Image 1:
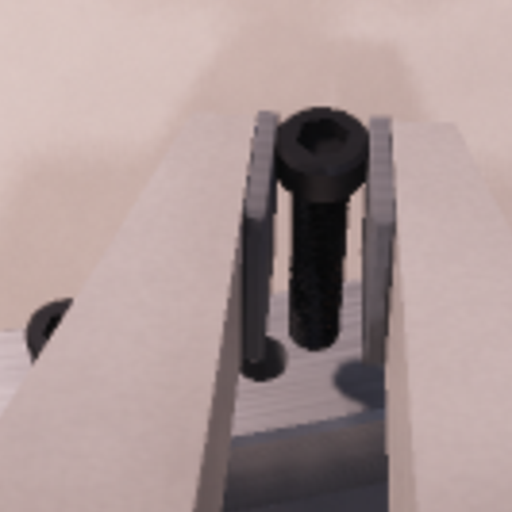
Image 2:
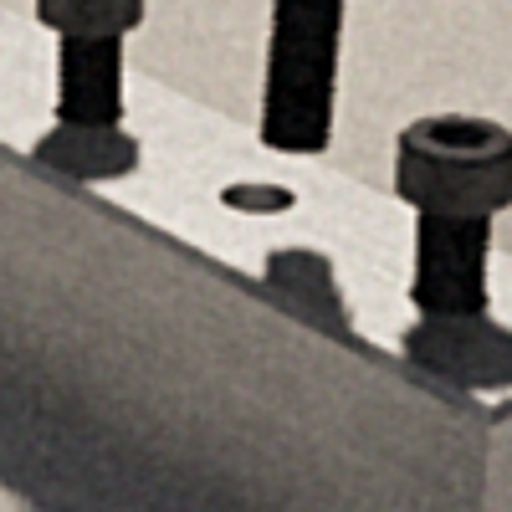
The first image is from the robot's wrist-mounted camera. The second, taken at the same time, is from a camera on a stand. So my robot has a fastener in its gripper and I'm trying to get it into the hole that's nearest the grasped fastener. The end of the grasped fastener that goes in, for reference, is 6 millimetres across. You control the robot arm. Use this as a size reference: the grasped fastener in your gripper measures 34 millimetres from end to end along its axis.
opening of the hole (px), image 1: [260, 358]
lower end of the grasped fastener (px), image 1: [314, 331]
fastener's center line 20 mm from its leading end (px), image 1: [319, 226]
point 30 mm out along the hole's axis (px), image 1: [270, 221]
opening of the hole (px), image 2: [258, 197]
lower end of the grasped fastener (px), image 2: [294, 143]
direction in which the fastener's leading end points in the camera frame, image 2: [-0.06, 0.94, 0.34]
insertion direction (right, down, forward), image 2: [0.00, 0.92, 0.40]
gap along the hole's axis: 7 mm
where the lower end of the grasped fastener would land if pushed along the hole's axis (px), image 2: [290, 227]
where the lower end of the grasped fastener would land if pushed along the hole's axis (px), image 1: [310, 360]

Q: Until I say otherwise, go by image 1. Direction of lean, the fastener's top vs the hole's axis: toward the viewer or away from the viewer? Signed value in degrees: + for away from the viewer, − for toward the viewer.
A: 4.7

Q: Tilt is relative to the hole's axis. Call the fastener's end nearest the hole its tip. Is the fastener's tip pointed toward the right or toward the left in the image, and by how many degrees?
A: Toward the right, 2.6°

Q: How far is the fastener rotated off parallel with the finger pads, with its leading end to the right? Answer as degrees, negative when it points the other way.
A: 0.0

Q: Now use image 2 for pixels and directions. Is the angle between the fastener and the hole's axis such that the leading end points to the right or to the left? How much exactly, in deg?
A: 3.2 deg left

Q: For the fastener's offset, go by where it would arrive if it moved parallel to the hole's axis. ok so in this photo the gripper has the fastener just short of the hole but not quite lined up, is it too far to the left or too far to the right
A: too far to the right

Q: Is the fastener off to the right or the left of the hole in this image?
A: The right
